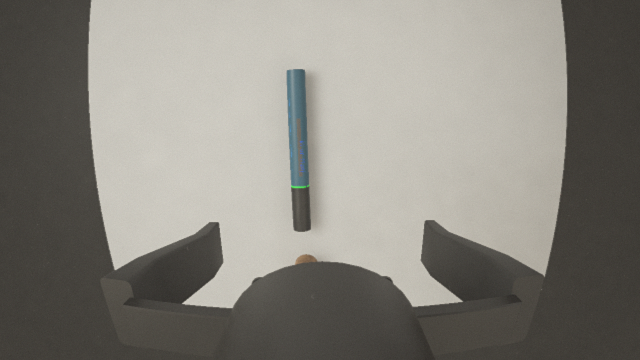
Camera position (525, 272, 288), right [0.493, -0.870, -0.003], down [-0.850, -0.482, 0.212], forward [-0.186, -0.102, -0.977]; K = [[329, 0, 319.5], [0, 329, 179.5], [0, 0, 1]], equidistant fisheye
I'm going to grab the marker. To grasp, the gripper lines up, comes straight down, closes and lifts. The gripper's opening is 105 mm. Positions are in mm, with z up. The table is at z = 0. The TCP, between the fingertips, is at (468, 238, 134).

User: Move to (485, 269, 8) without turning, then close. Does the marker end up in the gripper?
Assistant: Yes
